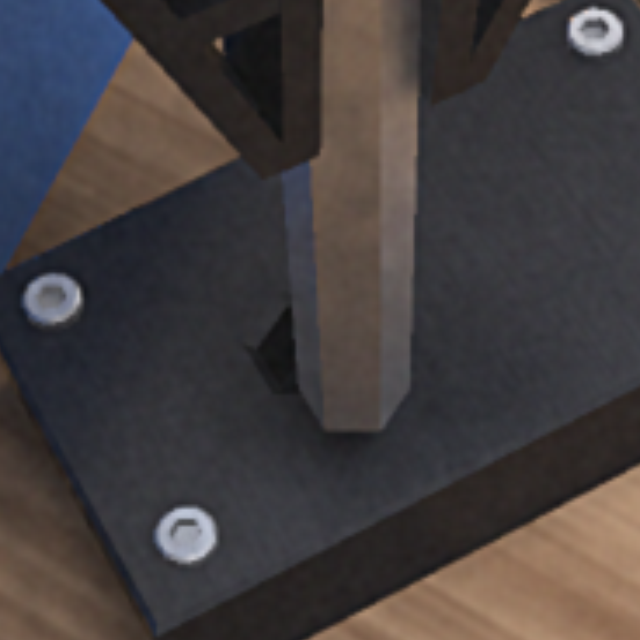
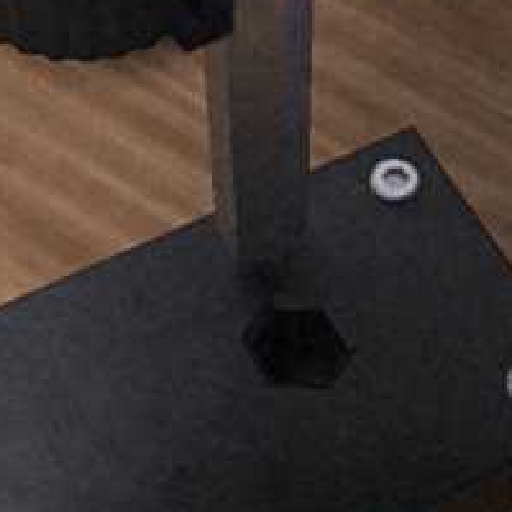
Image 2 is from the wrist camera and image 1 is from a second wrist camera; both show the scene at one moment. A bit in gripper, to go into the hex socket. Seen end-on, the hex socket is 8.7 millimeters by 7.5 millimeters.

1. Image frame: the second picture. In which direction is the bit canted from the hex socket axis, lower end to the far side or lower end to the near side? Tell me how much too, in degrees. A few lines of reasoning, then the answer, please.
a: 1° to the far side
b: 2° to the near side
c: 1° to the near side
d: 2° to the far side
If it were straight, the bit would be seen about 33° from end-on
It's seen about 31° from end-on
Its rear end leans 33 - 31 = 2° to the near side, so its lower end points to the far side
Final answer: d

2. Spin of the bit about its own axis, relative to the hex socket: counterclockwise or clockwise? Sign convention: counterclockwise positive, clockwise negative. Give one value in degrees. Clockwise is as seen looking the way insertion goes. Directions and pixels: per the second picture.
0

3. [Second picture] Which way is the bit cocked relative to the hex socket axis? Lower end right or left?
right

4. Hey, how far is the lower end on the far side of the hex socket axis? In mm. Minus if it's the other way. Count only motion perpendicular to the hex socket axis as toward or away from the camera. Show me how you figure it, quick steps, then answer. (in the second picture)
The second picture: lower end at (261, 229), hex socket at (300, 341)
The first picture: lower end at (354, 392), hex socket at (311, 341)
Let g be the gap along the axis, d the offset away from the second picture's camera, and s the offset to the right in the second picture
s ≈ -4.4 mm
In the second picture it looks 9.2 mm out along the axis: 0.48 g + 0.88 d + 0.03 s = 9.2
In the first picture it looks -4.1 mm out along the axis: 0.53 g - 0.83 d + 0.21 s = -4.1
Solving: g = 5.7 mm, d = 7.5 mm
Final answer: 7.5
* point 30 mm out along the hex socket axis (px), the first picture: (268, 89)
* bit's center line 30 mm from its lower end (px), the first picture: (347, 121)
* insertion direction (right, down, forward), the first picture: [0.08, 0.38, 0.92]
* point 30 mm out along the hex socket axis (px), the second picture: (327, 141)
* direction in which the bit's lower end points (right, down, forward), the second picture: [0.03, 0.41, 0.91]
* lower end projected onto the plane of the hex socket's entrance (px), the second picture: (259, 264)
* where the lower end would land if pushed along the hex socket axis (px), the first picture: (359, 430)

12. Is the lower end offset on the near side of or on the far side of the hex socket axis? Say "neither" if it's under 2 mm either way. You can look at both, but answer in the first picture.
near side

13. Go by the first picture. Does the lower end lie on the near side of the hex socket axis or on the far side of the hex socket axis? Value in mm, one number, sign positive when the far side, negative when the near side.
-8.3
